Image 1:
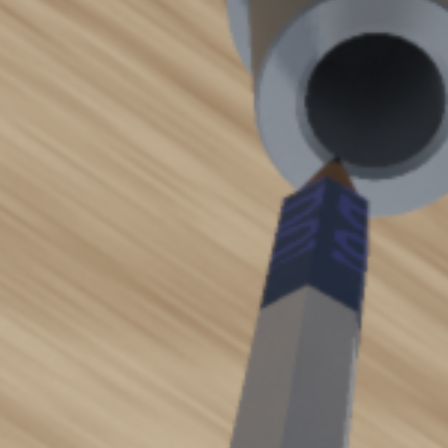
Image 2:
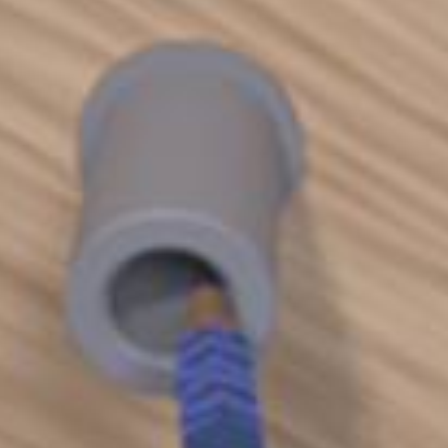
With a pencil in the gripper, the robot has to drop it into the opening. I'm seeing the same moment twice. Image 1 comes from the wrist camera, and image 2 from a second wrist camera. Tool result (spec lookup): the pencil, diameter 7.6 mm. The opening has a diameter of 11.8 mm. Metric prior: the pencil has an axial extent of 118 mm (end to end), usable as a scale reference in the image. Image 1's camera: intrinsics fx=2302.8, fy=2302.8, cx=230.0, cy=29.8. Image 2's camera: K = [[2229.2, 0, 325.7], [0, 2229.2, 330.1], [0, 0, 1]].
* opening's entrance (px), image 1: (376, 103)
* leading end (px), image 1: (335, 161)
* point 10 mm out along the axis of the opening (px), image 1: (385, 140)
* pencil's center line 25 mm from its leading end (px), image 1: (318, 271)
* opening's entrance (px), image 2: (169, 308)
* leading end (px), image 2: (202, 278)
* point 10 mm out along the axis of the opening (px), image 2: (162, 363)
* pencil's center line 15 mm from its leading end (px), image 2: (212, 359)
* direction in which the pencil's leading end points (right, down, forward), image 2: [-0.10, -0.49, 0.86]
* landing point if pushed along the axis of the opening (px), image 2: (203, 267)
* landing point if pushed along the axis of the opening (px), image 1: (334, 153)
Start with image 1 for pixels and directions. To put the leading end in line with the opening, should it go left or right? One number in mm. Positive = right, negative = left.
4.2
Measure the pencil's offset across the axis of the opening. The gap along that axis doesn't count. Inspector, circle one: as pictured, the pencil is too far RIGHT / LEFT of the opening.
Left
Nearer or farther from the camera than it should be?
farther
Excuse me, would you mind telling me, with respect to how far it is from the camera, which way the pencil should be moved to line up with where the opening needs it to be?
Nearer the camera
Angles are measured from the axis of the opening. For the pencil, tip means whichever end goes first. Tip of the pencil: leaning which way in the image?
Right
